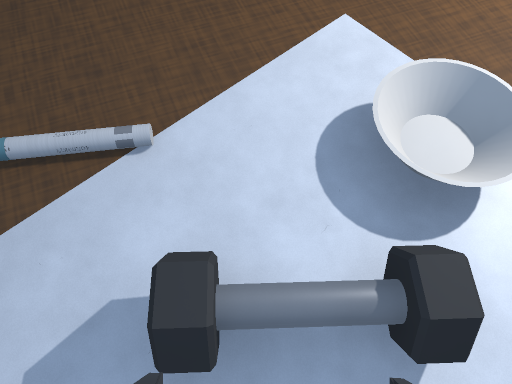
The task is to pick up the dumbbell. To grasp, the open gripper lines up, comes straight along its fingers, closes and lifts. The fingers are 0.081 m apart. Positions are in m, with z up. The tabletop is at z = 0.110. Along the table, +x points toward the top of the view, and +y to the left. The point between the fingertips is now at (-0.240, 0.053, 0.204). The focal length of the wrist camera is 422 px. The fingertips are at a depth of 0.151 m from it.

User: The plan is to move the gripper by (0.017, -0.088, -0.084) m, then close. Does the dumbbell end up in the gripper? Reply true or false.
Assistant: false
